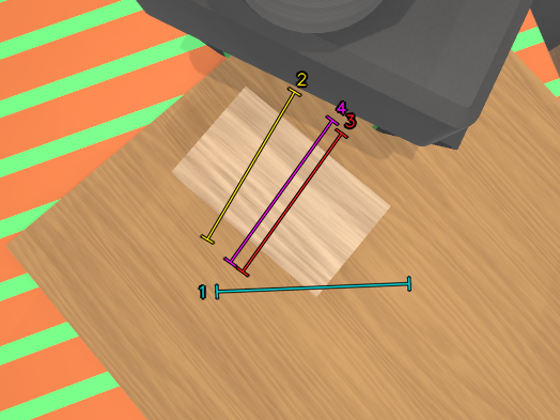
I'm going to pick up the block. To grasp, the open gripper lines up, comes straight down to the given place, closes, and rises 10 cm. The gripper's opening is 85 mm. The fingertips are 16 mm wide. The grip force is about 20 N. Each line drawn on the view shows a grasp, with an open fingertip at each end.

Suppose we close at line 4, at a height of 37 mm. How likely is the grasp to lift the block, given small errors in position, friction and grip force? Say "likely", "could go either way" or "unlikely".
likely
